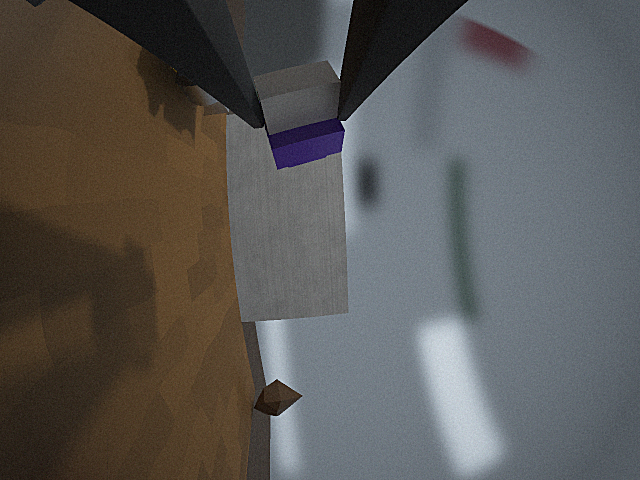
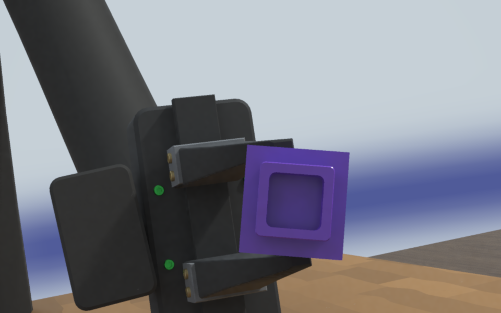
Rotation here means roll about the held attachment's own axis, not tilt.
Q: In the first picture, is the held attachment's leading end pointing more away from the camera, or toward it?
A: Away
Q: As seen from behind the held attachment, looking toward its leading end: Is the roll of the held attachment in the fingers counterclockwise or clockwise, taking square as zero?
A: Counterclockwise
